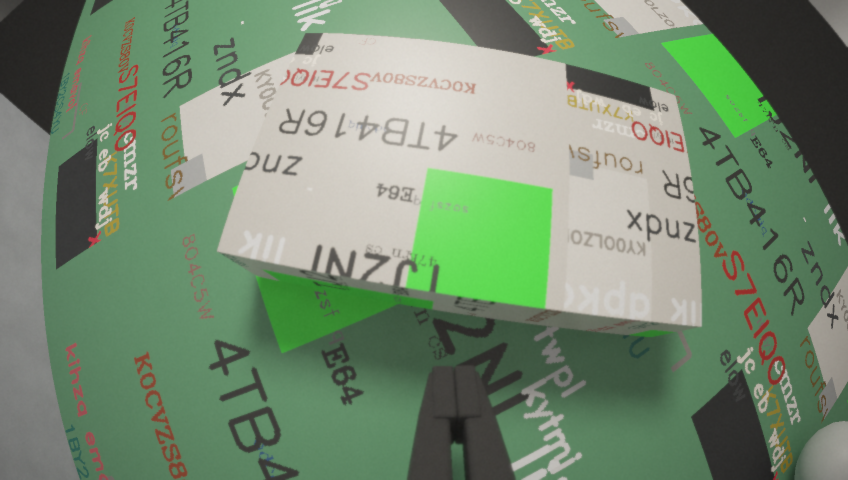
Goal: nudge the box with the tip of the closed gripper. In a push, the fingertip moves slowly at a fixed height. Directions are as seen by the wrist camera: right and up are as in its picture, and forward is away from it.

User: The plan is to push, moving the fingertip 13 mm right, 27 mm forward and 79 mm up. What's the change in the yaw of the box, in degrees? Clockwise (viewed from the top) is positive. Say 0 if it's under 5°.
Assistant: 0

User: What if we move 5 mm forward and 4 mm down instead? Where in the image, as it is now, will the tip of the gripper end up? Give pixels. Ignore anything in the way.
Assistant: [451, 387]

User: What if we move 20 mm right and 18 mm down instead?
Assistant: [507, 424]

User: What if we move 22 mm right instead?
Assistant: [515, 379]
